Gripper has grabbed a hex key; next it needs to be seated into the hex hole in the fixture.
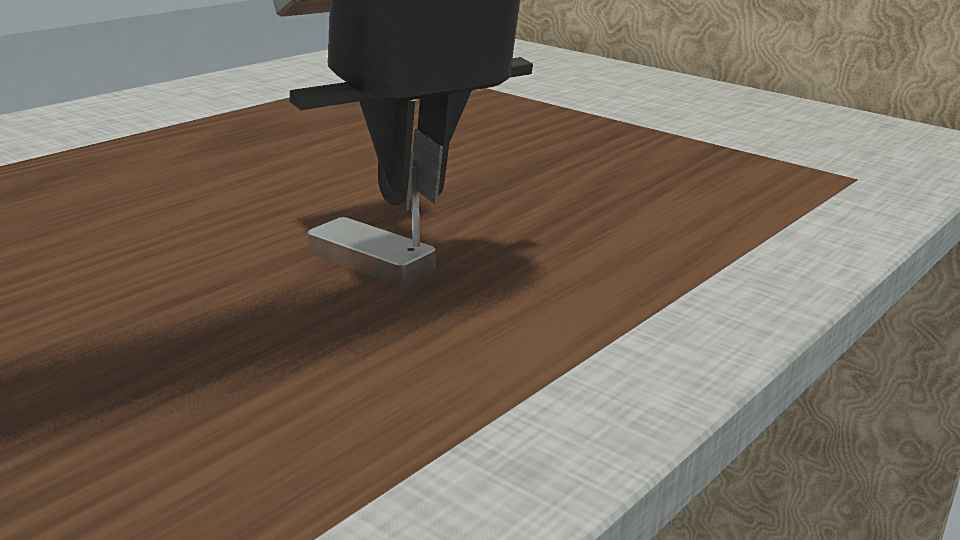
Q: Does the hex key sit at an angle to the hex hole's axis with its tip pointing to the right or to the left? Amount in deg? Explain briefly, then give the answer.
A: Tip at (416, 246)
30 mm back along its center line: (414, 187)
If it were straight, that would be at (417, 190)
The difference has a component of 2.5 px to the left
At about 2.04 px/mm, that's 2.5 / 2.04 = 1.2 mm
Its rear end leans asin(1.2 / 30) = 2° that way, so its tip points to the right
So: 2 degrees right
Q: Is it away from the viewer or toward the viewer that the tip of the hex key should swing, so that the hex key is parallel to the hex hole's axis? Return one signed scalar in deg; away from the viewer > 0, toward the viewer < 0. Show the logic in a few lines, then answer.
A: If it were straight, the hex key would be seen about 67° from end-on
It's seen about 78° from end-on
Its rear end leans 78 - 67 = 11° away from the viewer, so its tip points toward the viewer
So: 11
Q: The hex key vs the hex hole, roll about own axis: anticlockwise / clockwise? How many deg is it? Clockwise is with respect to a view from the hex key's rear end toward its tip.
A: Unclear from this view: probably between 55 degrees clockwise and 7 degrees anticlockwise. I'd look again from closer, or from another side.
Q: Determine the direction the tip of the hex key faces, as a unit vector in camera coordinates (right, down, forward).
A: [0.01, 0.97, 0.23]
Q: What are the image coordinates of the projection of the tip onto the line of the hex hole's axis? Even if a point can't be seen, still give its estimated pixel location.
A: (411, 244)
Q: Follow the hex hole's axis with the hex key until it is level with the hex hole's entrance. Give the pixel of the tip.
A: (416, 251)
